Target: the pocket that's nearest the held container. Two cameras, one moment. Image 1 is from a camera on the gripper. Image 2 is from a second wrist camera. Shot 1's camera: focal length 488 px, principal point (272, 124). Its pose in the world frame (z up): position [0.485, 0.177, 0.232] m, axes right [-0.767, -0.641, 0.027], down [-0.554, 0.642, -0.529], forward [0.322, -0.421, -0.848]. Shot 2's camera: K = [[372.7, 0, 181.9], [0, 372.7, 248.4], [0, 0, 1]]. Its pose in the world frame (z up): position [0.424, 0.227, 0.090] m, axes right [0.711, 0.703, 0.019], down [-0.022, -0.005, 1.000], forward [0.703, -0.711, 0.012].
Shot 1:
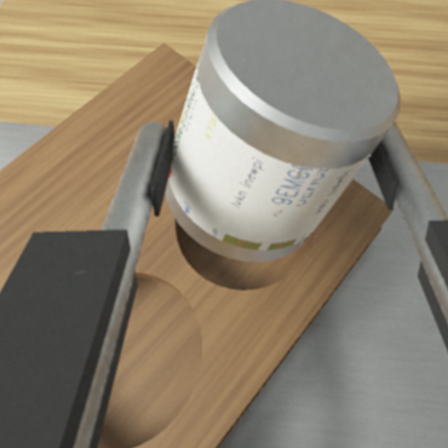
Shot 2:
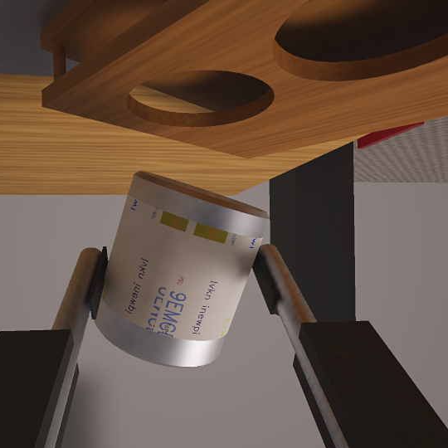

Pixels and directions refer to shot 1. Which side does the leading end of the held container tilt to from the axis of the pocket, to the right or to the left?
left
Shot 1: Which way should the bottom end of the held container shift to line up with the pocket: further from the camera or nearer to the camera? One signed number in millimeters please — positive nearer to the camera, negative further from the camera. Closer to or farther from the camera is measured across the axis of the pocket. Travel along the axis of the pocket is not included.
-4.0
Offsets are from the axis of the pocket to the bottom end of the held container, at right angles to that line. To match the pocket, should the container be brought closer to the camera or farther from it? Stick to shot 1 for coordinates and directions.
Farther
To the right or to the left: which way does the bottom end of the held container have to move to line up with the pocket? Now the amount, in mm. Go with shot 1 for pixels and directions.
0.7 mm right
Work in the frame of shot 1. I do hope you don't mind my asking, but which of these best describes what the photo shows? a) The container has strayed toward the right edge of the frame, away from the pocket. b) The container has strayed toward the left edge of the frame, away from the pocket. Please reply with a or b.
b
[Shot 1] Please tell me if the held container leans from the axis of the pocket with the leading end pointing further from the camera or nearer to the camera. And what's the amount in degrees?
11° nearer
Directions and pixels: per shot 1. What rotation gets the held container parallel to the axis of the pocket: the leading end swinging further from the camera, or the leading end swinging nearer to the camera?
further
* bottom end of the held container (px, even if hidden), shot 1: (242, 191)
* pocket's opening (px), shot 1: (245, 218)
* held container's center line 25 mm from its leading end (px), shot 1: (264, 148)
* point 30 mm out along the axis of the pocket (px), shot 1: (244, 189)
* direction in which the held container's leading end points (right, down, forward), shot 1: [-0.33, 0.66, 0.67]
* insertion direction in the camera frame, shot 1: [-0.03, 0.53, 0.85]
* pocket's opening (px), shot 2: (199, 104)
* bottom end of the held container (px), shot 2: (203, 191)
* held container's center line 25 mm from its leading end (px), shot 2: (184, 248)
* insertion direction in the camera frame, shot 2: [-0.02, -1.00, -0.01]
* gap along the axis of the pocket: 36.7 mm
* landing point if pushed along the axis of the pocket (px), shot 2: (201, 100)
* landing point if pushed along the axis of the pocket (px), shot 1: (244, 227)
